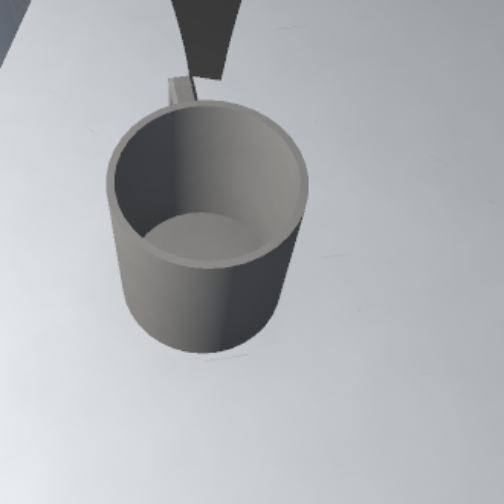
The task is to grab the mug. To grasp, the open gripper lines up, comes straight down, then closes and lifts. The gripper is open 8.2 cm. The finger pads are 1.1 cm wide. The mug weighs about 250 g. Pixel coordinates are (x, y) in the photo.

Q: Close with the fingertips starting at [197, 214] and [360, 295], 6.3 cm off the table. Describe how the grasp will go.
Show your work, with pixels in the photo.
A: Way in: clear.
The fingers overlap it by 3.3 cm from their tips.
Width at the pads: 0.4 cm
Once gripped, the pads press on it about 10° from head-on.
Weight: about 250 g
Center of mass: [201, 231], 4.5 cm horizontally from the middle of where it's gripped
The pads can hold that.
Answer: It's held firmly, and lifts cleanly.
